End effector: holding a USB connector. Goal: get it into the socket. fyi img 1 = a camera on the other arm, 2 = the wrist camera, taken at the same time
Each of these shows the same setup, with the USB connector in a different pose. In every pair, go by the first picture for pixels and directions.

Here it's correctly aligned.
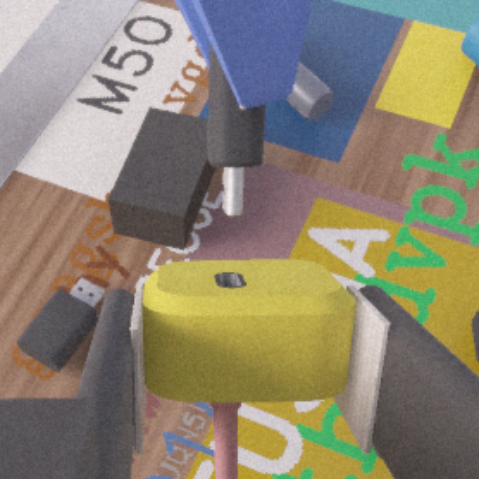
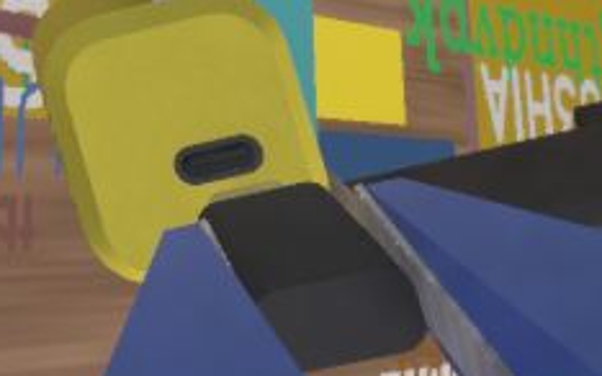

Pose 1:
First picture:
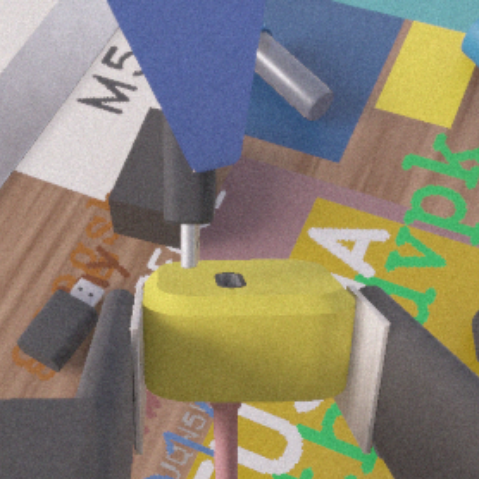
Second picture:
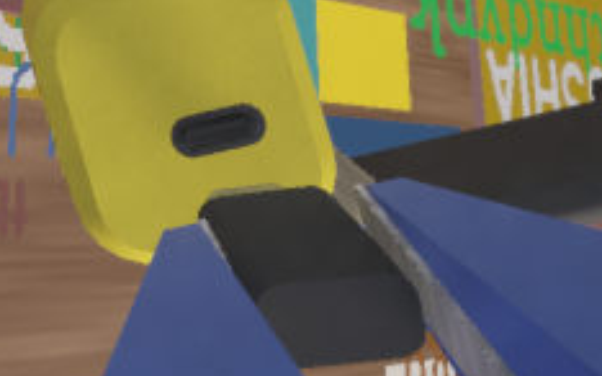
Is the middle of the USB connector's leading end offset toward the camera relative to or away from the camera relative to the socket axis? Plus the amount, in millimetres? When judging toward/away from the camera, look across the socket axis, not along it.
Toward, 0.8 mm
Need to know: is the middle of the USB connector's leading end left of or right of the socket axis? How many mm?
Left, 6.4 mm
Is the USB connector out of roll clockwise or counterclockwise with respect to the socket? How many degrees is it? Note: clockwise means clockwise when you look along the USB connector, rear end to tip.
Clockwise, 6°
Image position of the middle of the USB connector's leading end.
(190, 263)
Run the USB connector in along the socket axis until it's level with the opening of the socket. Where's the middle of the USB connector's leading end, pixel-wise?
(190, 281)

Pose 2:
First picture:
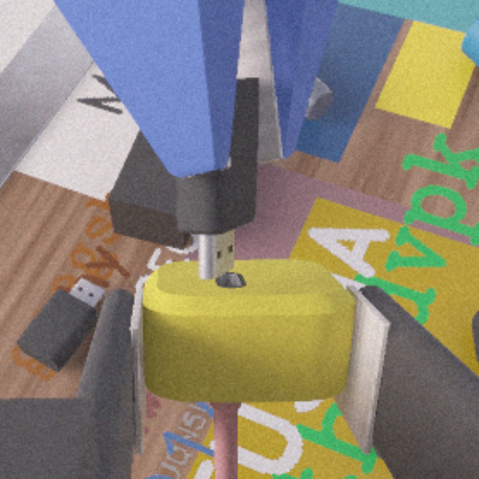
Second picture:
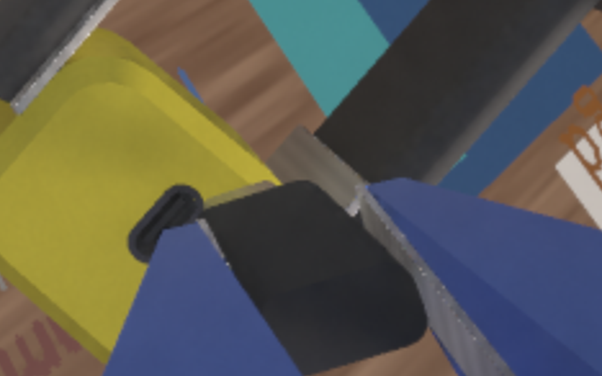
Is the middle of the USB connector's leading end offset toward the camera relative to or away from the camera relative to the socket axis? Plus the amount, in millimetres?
Toward, 8.2 mm
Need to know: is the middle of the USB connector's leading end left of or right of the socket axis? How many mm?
Left, 2.0 mm
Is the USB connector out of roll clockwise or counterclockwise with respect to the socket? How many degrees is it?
Clockwise, 31°
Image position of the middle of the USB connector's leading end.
(216, 273)
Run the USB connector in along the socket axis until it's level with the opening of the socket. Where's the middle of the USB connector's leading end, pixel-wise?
(216, 293)
